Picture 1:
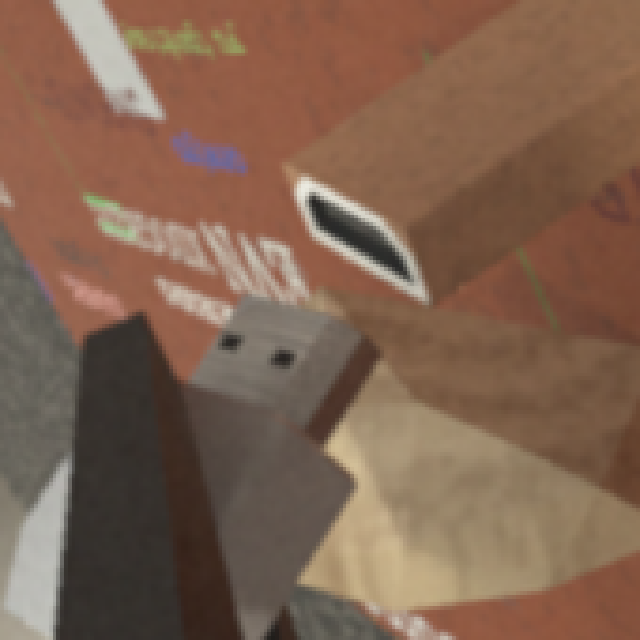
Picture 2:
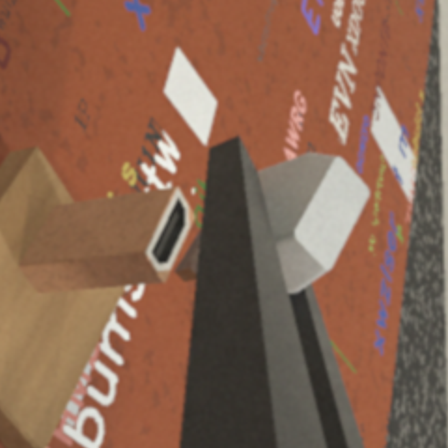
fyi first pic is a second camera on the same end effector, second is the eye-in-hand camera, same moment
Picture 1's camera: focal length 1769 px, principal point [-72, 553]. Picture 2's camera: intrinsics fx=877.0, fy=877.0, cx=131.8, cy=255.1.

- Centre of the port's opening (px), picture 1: [355, 233]
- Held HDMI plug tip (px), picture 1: [304, 318]
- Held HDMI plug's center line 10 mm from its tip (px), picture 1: [233, 430]
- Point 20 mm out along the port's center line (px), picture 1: [144, 379]
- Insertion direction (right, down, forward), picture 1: [0.82, -0.57, 0.03]
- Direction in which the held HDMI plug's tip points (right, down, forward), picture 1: [0.54, -0.84, 0.02]
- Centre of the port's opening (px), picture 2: [170, 233]
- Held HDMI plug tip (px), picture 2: [201, 248]
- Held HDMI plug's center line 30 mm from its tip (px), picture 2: [331, 212]
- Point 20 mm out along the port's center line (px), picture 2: [274, 220]
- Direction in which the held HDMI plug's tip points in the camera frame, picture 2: [-0.53, 0.16, 0.83]
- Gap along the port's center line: 8 mm
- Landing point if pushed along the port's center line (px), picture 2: [160, 253]
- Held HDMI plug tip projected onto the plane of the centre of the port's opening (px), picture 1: [393, 256]

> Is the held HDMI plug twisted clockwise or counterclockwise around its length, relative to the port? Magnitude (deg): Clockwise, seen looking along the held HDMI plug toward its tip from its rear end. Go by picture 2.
Counterclockwise, 1.3°

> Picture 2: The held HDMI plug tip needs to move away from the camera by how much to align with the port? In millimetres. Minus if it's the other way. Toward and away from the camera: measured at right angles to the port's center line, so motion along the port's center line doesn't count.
4

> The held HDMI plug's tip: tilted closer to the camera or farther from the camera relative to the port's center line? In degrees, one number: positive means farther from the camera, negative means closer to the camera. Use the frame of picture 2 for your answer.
22.0

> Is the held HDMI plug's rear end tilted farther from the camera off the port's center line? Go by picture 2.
No

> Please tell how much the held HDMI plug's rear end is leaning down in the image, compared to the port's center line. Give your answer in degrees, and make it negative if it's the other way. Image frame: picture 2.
-6.1

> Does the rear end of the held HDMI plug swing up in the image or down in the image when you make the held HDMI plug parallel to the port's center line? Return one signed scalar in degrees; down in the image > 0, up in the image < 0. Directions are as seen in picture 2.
6.1

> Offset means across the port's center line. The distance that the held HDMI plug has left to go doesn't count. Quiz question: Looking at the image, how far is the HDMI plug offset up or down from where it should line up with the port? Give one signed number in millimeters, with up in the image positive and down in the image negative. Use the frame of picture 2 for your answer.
-3 mm
